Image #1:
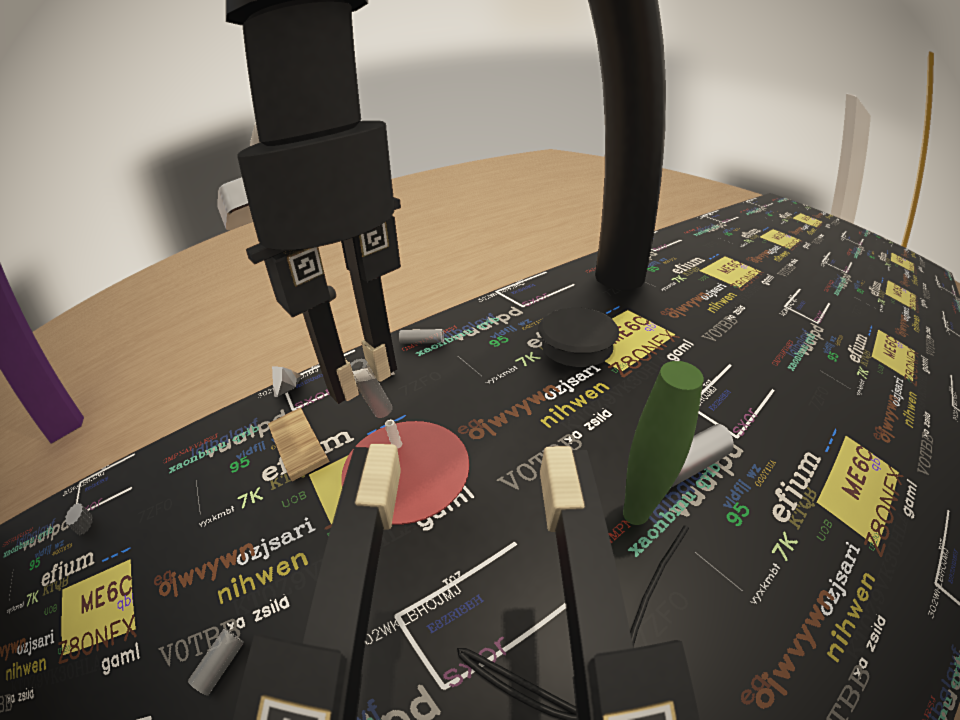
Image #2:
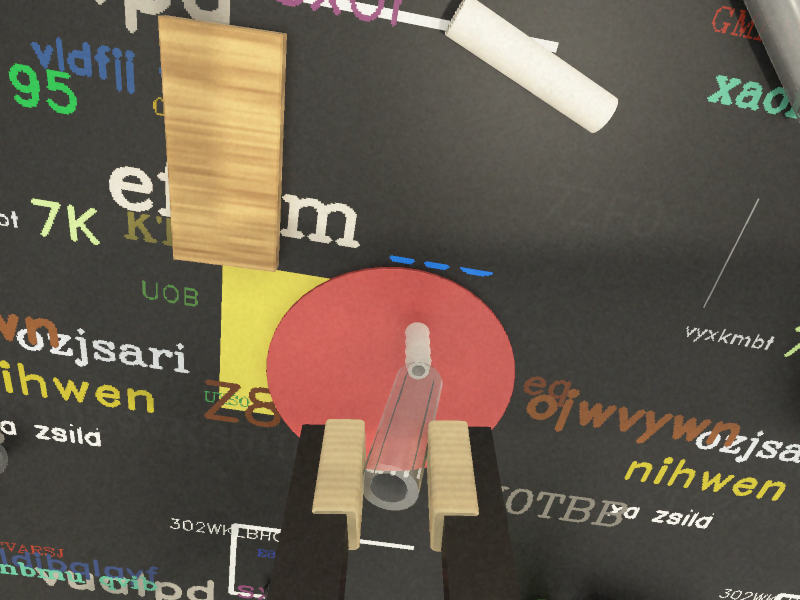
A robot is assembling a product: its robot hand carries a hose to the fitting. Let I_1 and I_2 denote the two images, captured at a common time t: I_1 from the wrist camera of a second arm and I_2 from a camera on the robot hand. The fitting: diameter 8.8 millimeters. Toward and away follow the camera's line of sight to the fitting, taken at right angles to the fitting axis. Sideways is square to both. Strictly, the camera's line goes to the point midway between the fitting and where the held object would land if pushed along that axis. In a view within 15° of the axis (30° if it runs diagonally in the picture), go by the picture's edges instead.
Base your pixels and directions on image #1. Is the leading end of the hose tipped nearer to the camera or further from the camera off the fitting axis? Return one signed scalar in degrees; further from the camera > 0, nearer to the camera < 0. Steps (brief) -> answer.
Leading end at (383, 410)
30 mm back along its center line: (366, 381)
If it were straight, that would be at (373, 377)
The difference has a component of 1.2 px nearer to the camera
At about 0.88 px/mm, that's 1.2 / 0.88 = 1.4 mm
Its back end leans asin(1.4 / 30) = 3° that way, so its leading end points further from the camera
So: 3
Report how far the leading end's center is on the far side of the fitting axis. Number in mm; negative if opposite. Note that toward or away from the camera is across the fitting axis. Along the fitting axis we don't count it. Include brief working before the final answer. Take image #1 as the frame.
Image #1: leading end at (383, 410), fitting at (389, 423)
Image #2: leading end at (419, 381), fitting at (418, 370)
Let g be the gap along the axis, d the offset away from image #1's camera, and s the offset to the right in image #1
s ≈ -1.5 mm
In image #1 it looks 10.1 mm out along the axis: 0.74 g + 0.68 d = 10.1
In image #2 it looks 3.2 mm out along the axis: 0.59 g - 0.73 d + 0.35 s = 3.2
Solving: g = 10.5 mm, d = 3.4 mm
So: 3.4
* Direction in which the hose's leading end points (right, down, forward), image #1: [0.24, 0.71, 0.66]
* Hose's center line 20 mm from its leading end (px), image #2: (407, 422)
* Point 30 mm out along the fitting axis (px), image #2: (420, 434)
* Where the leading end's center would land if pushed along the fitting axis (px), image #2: (418, 361)
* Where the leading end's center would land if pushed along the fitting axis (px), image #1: (386, 420)
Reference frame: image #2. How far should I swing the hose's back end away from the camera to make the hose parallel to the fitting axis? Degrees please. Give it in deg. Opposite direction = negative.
2
